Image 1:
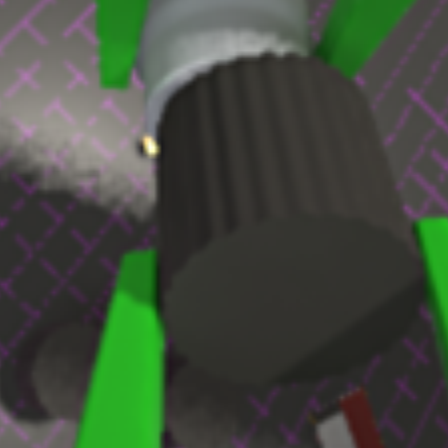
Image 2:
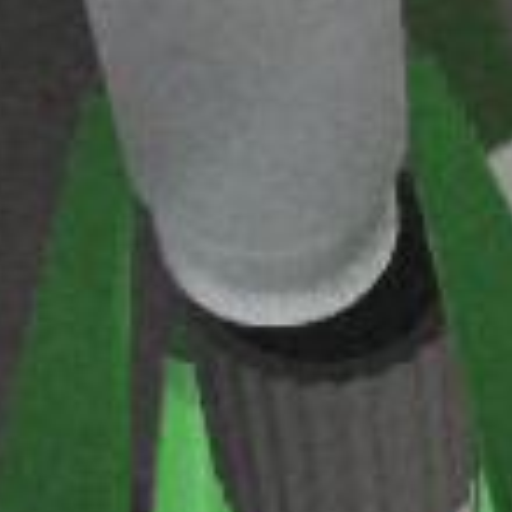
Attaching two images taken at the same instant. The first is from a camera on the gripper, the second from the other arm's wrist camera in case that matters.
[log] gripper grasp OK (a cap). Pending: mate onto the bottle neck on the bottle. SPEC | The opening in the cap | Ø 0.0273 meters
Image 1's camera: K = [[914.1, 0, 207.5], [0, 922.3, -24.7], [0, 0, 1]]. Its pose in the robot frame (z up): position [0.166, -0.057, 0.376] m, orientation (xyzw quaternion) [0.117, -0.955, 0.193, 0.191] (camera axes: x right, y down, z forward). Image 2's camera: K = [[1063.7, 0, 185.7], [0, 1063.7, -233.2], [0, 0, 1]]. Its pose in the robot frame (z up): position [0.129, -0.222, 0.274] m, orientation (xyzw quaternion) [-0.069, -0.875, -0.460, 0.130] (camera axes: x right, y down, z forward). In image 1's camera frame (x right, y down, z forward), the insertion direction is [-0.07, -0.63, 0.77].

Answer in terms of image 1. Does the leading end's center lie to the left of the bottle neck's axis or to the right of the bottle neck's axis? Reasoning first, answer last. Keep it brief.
Leading end at (263, 138), bottle neck at (231, 120)
Gap along the axis ≈ 4.5 mm
Pushed straight on, it lands at (260, 115)
Its miss has a component of 29.5 px to the right
Scale that way ≈ 6.61 px/mm
Offset = 29.5 / 6.61 = 4.5 mm
Answer: Right
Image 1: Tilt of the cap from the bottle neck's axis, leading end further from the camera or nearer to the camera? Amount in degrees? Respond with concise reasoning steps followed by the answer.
If it were straight, the cap would be seen about 50° from end-on
It's seen about 44° from end-on
Its rear end leans 50 - 44 = 6° nearer to the camera, so its leading end points further from the camera
Answer: Further, 6°
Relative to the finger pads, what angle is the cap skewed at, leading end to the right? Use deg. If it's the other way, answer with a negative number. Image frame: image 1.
-4
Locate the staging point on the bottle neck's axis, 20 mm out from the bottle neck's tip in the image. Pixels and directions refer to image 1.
(243, 232)
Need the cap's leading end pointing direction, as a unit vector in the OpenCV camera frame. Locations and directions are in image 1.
[-0.08, -0.55, 0.83]
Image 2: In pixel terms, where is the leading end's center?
(319, 253)
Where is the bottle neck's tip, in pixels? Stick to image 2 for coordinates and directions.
(277, 218)
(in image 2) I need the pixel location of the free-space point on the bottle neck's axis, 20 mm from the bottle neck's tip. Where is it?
(294, 331)
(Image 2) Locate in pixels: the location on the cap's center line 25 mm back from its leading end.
(338, 408)
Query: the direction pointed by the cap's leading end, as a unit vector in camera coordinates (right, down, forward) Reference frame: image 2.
[-0.14, -0.92, -0.37]
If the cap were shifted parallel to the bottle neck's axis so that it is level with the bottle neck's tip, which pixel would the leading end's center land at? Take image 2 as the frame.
(316, 226)
